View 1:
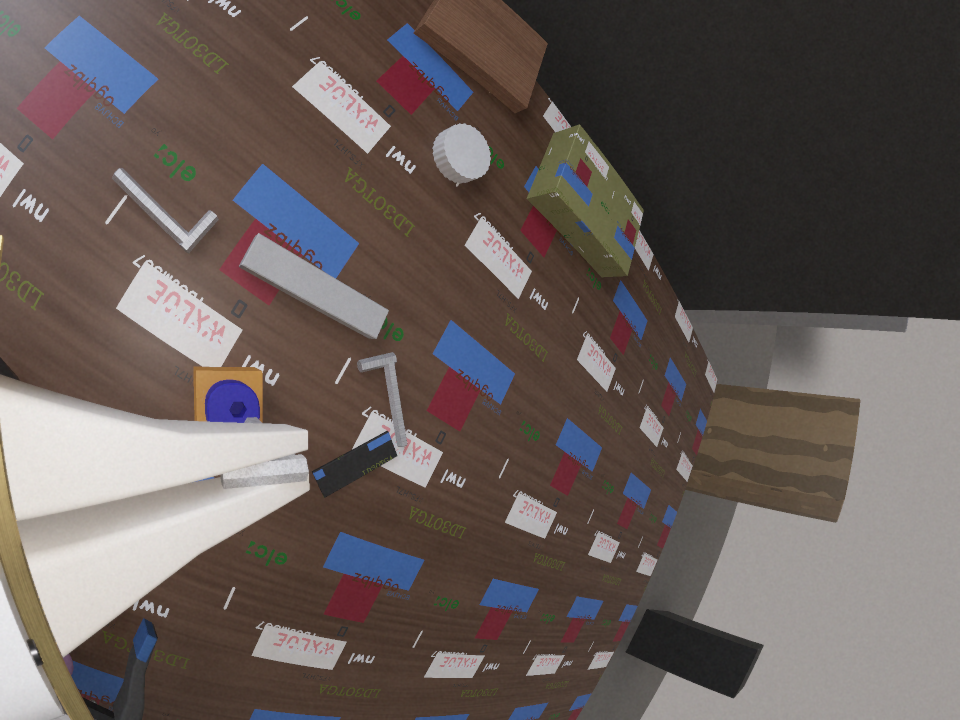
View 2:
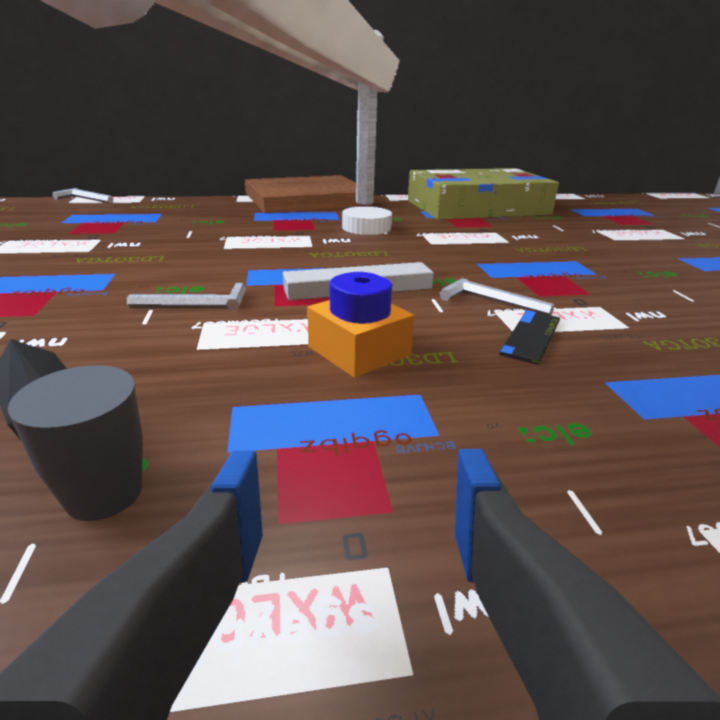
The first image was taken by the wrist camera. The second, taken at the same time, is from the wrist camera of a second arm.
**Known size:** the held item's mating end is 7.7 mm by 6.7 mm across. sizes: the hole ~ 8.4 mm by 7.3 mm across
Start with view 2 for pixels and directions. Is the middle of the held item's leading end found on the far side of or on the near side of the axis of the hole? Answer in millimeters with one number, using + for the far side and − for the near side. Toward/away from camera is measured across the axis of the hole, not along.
-0.1
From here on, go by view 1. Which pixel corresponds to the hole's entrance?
[238, 409]
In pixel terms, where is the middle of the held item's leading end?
[251, 425]
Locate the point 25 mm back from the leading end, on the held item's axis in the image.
[265, 440]
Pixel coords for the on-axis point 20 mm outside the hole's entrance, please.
[245, 418]
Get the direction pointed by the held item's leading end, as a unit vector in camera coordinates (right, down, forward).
[-0.64, -0.06, 0.77]
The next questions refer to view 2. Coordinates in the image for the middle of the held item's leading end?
[364, 203]
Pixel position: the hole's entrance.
[362, 279]
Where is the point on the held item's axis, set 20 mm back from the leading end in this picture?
[365, 151]
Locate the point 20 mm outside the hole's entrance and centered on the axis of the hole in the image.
[363, 235]
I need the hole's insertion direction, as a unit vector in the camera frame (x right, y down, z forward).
[-0.03, 0.87, 0.49]
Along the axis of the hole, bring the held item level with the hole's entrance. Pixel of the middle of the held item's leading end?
[362, 279]
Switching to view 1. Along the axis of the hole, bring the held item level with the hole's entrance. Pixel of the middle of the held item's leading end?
[238, 409]
